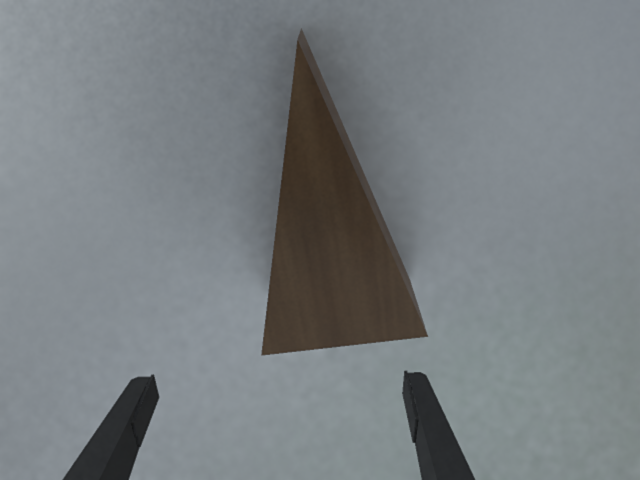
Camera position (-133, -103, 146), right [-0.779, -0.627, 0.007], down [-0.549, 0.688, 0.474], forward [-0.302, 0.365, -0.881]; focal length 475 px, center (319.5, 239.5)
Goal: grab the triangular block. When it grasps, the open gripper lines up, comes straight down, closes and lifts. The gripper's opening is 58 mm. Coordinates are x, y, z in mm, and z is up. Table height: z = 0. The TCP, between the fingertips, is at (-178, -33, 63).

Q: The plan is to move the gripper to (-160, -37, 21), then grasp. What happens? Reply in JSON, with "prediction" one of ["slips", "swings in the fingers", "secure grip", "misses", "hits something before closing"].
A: {"prediction": "hits something before closing"}

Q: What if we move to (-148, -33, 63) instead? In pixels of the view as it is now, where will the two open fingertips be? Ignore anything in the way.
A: (35, 322) and (303, 318)

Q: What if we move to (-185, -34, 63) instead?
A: (184, 396) and (427, 392)

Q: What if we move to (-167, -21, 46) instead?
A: (115, 344) and (330, 341)
